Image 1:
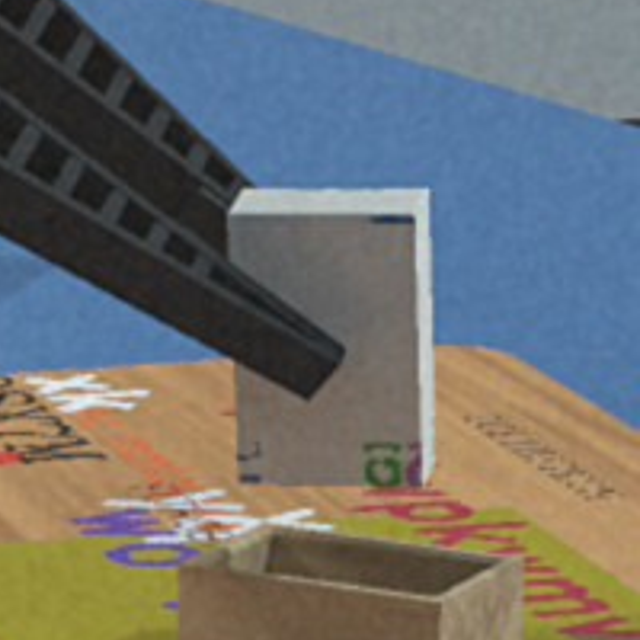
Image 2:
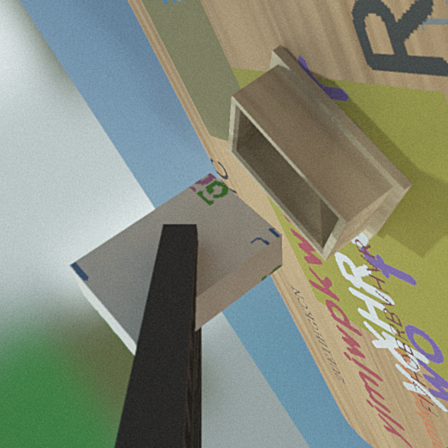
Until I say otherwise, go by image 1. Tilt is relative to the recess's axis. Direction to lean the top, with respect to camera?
Away from the camera.
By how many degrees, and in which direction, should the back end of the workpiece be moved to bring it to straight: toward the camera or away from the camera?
5°, away from the camera
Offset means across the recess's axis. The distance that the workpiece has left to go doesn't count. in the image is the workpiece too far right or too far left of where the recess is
too far left
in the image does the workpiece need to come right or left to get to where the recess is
right
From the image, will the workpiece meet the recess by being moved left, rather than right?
No
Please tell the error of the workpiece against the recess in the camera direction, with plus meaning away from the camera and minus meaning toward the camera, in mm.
+1 mm
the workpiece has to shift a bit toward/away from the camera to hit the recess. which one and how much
toward, 1 mm
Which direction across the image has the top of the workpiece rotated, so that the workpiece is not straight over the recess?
Left
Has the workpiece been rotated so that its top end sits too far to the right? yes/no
no
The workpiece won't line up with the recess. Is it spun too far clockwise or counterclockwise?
It's spun 17° too far counterclockwise.
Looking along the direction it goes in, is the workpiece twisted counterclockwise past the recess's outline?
Yes.
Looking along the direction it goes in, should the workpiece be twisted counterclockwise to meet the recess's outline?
No.
